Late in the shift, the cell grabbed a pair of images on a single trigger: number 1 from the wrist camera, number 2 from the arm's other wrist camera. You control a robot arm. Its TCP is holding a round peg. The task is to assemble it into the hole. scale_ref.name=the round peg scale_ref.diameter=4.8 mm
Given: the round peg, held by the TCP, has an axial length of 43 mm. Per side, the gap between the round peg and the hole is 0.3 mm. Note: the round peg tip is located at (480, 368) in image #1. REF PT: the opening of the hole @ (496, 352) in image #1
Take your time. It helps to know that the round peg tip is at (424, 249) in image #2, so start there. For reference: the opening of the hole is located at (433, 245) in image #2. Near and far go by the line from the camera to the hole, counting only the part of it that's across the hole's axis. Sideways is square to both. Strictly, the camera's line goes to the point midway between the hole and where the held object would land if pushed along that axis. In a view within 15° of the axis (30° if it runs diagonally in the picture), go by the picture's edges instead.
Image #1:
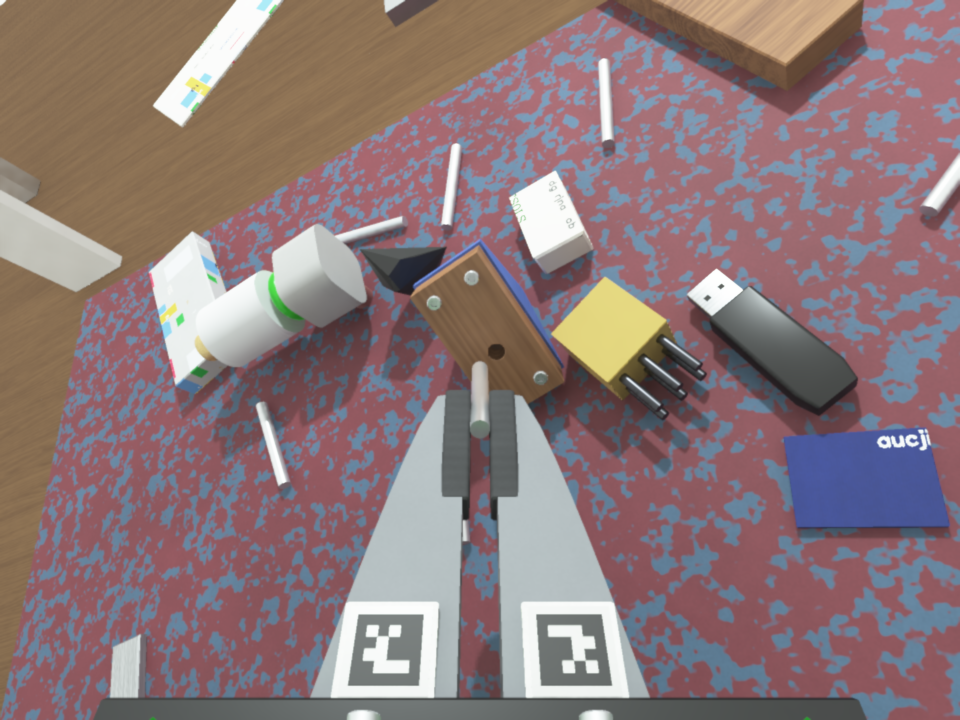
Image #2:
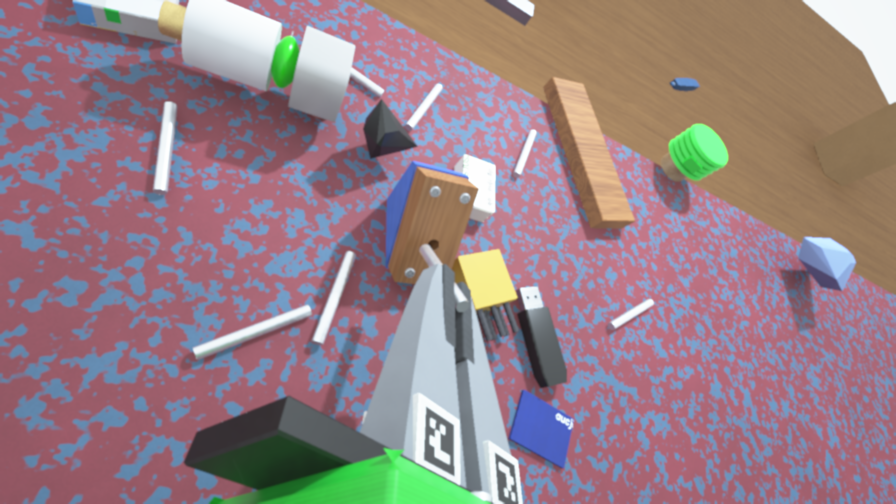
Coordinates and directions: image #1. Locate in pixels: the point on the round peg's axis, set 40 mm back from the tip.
(480, 424)
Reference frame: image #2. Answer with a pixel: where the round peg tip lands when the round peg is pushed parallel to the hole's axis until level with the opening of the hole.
(420, 243)
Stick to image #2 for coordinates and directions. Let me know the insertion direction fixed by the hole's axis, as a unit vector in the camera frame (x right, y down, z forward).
[-0.32, -0.43, 0.84]
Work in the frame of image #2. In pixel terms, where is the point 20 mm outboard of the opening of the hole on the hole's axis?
(447, 266)
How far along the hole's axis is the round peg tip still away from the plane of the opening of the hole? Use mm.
6.4 mm
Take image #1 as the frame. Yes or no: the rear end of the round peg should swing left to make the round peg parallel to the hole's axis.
Yes
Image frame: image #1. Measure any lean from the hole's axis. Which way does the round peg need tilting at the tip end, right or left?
Right
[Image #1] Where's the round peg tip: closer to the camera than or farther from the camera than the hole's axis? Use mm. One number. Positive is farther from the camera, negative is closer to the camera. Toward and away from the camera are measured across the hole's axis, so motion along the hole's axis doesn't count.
3.8
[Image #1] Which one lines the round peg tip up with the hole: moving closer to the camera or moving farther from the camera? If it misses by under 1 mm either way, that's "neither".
Closer
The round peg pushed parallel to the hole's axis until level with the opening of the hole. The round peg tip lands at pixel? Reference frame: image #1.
(480, 361)
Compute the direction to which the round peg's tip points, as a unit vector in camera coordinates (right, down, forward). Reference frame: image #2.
[-0.35, -0.46, 0.82]
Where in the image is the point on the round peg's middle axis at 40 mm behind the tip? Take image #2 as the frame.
(460, 302)
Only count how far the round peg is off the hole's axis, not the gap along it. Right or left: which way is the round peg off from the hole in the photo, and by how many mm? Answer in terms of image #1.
Left, 4.6 mm
